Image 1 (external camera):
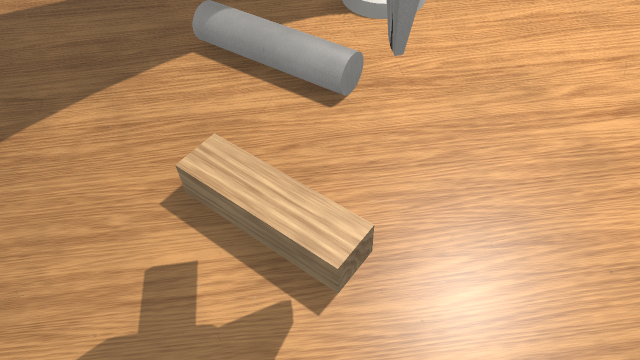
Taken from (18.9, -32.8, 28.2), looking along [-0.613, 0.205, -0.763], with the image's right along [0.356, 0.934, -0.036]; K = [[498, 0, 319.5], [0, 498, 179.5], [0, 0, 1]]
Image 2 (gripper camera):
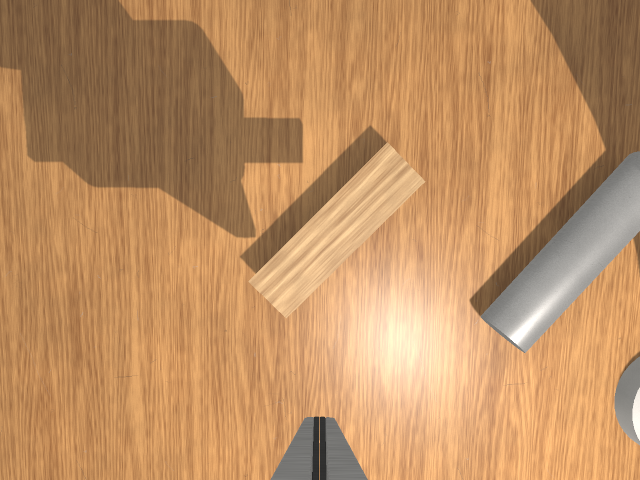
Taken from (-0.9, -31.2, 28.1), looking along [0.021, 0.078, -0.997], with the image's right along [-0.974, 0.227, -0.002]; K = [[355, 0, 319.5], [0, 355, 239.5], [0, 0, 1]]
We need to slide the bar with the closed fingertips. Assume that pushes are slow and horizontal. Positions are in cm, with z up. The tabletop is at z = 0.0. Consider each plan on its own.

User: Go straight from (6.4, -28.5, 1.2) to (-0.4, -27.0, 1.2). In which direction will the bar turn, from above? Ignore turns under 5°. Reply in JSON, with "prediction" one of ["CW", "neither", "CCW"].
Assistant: {"prediction": "CCW"}

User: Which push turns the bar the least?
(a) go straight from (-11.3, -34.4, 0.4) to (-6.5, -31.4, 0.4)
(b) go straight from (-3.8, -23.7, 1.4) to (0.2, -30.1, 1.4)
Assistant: (a)
